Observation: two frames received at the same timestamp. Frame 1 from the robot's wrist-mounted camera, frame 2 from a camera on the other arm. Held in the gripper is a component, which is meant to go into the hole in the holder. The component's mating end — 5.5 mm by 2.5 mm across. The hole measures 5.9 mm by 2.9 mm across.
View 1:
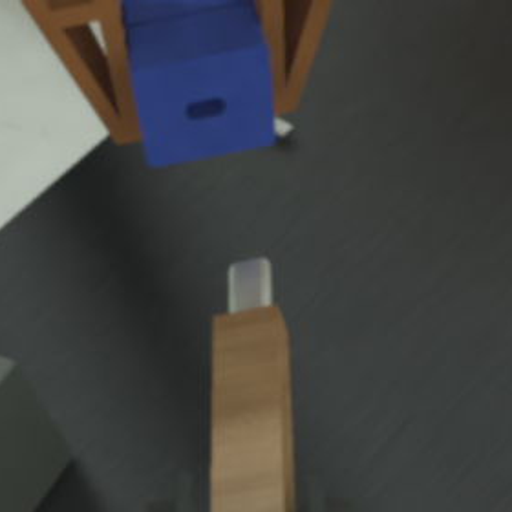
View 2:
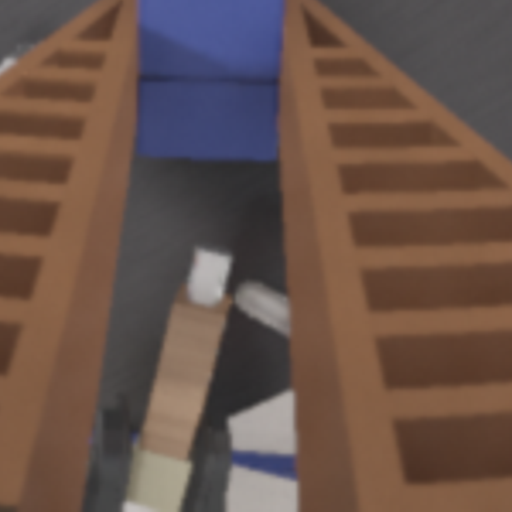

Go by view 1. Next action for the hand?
Tilt the component's back end 8.6 deg right and 3.2 deg to the near side, pivoting on its tip. Roll it 10.3 deg clockwise, as seen from its back end. Shift the component 1.3 mm left and 8.9 mm to the near side. Then push it straight in.
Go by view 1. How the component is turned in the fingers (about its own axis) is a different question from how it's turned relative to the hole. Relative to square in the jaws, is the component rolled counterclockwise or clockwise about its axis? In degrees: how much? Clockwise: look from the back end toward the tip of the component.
counterclockwise, 19.2 deg
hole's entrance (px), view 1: [205, 109]
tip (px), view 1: [250, 266]
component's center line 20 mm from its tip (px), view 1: [251, 385]
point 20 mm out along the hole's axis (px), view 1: [224, 196]
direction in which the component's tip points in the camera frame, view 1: [0.04, -0.82, 0.57]
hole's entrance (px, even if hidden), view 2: [206, 134]
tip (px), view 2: [214, 249]
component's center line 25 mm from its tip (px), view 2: [186, 366]
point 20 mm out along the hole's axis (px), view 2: [201, 253]
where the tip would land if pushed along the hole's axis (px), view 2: [220, 112]
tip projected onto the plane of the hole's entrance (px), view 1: [225, 157]
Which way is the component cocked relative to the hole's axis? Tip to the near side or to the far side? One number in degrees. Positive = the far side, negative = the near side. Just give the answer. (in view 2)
-3.8
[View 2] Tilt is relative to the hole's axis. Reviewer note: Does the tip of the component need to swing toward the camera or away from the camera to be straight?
The tip needs to swing 3.8° away from the camera.
